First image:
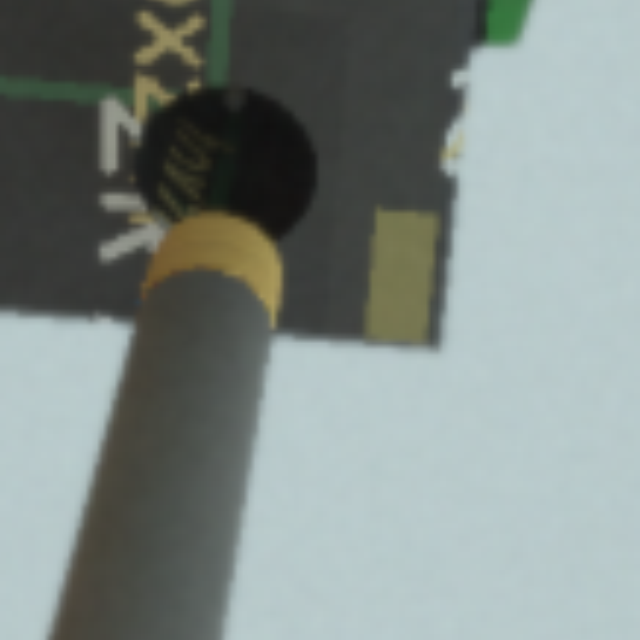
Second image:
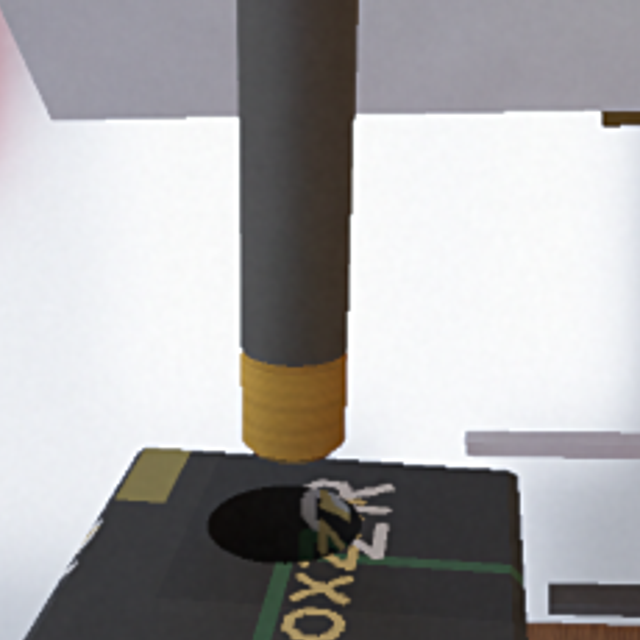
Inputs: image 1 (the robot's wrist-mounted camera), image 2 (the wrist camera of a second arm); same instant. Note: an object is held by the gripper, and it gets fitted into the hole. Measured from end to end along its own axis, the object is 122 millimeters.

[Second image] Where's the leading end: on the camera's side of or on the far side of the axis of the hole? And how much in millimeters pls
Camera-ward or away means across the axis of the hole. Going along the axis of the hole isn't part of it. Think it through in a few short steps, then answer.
The second image: leading end at (293, 443), hole at (285, 522)
The first image: leading end at (217, 269), hole at (225, 170)
Let g be the gap along the axis, d the offset away from the second image's camera, and s the offset to the right in the second image
s ≈ 1.0 mm
In the second image it looks 9.1 mm out along the axis: 0.86 g + 0.5 d = 9.1
In the first image it looks 9.1 mm out along the axis: 0.41 g + 0.87 d + 0.26 s = 9.1
Solving: g = 6.4 mm, d = 7.1 mm
Answer: 7.1 mm to the far side
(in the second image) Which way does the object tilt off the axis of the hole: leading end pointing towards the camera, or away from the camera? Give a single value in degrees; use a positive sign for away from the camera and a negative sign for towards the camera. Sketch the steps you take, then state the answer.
Leading end at (293, 443)
30 mm back along its center line: (296, 190)
If it were straight, that would be at (294, 189)
The difference has a component of 0.3 px towards the camera
At about 2.35 px/mm, that's 0.3 / 2.35 = 0.1 mm
Its back end leans asin(0.1 / 30) = 0° that way
Answer: 0
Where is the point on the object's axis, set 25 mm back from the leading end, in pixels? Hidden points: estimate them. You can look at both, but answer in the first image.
(188, 401)
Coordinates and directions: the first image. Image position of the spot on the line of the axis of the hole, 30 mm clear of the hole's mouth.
(194, 317)
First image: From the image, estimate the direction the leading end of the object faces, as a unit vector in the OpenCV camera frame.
[0.05, -0.42, 0.91]
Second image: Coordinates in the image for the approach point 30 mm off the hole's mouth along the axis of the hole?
(285, 267)
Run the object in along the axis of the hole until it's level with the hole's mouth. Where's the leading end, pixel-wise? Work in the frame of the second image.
(293, 491)
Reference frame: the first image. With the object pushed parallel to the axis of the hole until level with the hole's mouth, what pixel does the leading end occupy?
(222, 240)
